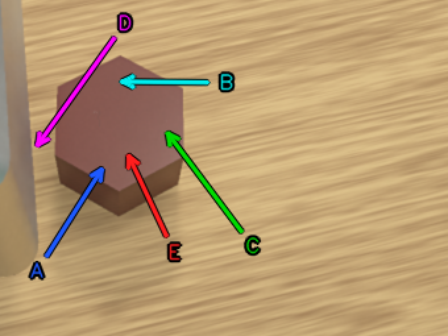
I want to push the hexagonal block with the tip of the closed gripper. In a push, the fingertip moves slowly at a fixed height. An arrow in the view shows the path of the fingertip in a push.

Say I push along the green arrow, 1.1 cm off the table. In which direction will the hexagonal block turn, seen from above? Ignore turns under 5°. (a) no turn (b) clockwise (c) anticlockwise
c
